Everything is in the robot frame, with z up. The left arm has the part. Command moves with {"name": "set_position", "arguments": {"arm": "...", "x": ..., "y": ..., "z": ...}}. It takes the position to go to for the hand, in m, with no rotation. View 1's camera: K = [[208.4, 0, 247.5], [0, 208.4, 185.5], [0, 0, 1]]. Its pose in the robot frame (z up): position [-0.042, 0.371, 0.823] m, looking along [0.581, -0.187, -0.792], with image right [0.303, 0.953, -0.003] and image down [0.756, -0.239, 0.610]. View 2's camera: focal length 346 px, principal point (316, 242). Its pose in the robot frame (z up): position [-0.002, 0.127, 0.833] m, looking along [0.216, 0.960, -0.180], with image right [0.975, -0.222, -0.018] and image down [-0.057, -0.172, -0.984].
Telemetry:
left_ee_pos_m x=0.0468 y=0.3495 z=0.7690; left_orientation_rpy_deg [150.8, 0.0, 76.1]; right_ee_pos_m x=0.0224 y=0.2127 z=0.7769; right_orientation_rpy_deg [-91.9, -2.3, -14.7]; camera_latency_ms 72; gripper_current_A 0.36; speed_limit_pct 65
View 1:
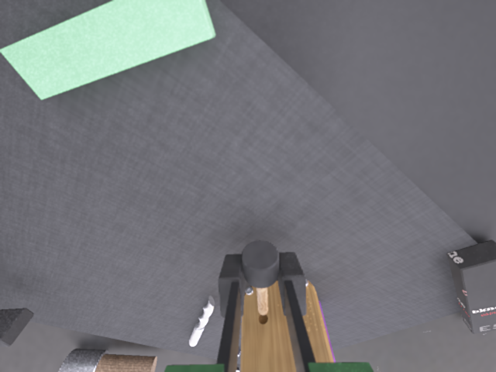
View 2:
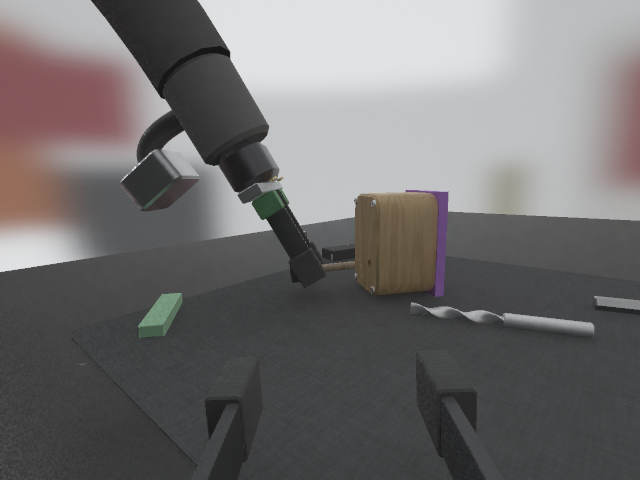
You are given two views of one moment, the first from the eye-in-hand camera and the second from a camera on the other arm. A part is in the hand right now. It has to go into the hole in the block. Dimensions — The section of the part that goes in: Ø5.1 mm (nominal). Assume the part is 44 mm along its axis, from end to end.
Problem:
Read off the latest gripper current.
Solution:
0.36 A

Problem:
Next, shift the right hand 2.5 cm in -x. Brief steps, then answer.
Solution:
Now at x=0.0224 y=0.2127 z=0.7769
Move by x=-0.0250 y=0.0000 z=0.0000
x: 0.0224 - 0.0250 = -0.0026
y: 0.2127 + 0.0000 = 0.2127
z: 0.7769 + 0.0000 = 0.7769
=> {"name": "set_position", "arguments": {"arm": "right", "x": -0.0026, "y": 0.2127, "z": 0.7769}}
